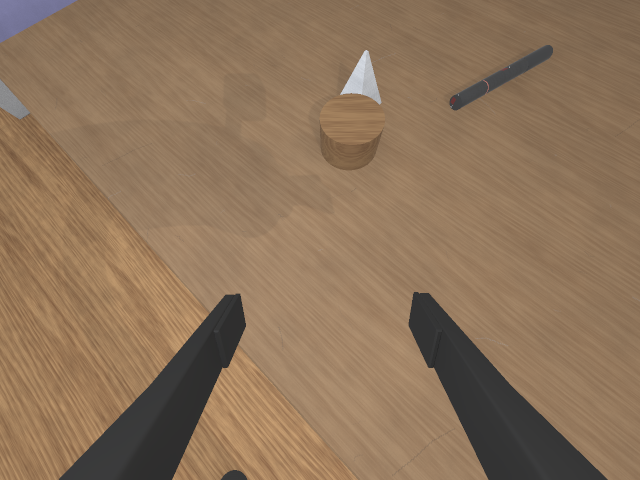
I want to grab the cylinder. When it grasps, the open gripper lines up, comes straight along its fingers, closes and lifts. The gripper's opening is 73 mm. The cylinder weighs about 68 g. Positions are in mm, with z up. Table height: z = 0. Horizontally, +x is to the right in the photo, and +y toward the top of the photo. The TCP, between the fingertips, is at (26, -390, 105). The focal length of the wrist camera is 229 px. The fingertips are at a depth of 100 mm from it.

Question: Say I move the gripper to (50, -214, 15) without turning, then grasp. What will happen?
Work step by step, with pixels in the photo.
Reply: Open fingertips: (313, 135) and (383, 133)
Their height above the table: 15 mm
Way in: clear.
The fingers overlap it by 38 mm from their tips.
Width at the pads: 61 mm
Once gripped, the pads press on it head-on.
Weight: about 68 g
Center of mass: (350, 133)
The pads can hold that.
Answer: It's held firmly, and lifts cleanly.

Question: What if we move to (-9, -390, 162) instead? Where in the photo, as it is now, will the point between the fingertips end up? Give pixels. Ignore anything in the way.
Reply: (156, 305)

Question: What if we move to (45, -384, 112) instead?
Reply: (373, 294)

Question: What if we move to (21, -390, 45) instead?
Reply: (319, 310)

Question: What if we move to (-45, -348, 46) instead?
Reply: (231, 251)

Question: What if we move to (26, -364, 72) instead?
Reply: (326, 266)

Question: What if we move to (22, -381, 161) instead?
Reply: (309, 264)
